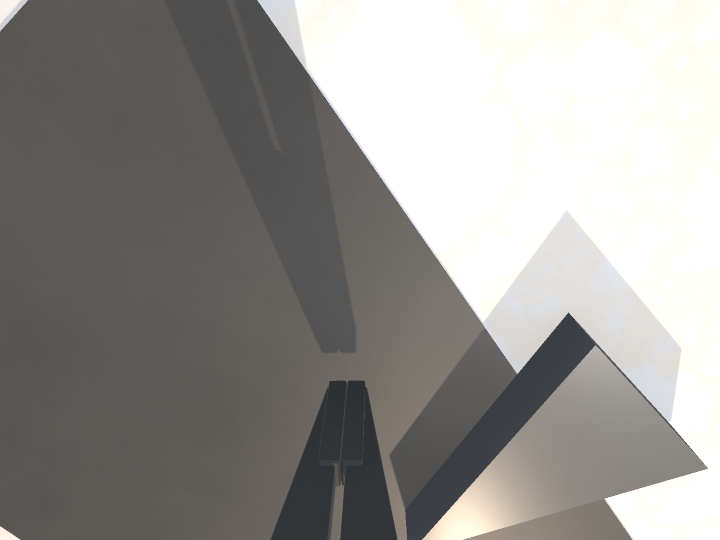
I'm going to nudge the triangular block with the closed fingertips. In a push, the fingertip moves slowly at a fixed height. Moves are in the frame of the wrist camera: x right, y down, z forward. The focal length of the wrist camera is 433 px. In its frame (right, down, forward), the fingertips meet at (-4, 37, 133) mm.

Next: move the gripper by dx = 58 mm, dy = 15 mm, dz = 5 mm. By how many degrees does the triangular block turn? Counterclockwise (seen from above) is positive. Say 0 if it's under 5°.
0

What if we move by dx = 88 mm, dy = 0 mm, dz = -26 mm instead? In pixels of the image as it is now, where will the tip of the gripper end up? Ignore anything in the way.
(700, 420)

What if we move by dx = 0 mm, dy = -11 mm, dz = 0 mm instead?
(347, 355)
